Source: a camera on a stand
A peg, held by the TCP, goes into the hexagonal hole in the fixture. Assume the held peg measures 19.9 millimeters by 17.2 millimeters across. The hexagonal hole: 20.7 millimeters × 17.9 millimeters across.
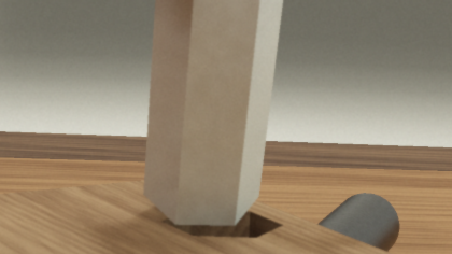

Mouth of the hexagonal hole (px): (222, 223)
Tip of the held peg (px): (201, 195)
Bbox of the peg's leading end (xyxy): [146, 167, 255, 225]
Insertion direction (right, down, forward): [-0.03, 0.96, 0.29]
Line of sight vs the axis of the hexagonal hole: 76°
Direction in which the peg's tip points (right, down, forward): [-0.06, 0.78, 0.62]
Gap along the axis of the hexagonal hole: 3.3 mm
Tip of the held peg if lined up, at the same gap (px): (223, 203)
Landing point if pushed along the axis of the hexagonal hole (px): (200, 214)
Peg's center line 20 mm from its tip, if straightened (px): (206, 78)

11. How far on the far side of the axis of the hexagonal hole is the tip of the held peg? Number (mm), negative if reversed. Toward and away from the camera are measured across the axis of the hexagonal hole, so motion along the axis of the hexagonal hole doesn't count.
5.5

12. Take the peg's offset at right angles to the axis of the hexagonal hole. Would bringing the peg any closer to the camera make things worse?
No

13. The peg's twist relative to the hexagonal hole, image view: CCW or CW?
CCW

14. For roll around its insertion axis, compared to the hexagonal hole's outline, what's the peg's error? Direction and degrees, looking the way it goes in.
Counterclockwise 4°

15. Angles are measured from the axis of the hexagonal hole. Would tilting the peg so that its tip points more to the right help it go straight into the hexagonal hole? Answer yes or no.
yes

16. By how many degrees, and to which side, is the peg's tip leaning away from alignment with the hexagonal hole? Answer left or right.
3 degrees, left

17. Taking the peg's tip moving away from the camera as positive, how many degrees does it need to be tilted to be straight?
-21°

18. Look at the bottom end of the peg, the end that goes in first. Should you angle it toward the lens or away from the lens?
toward
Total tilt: 21°
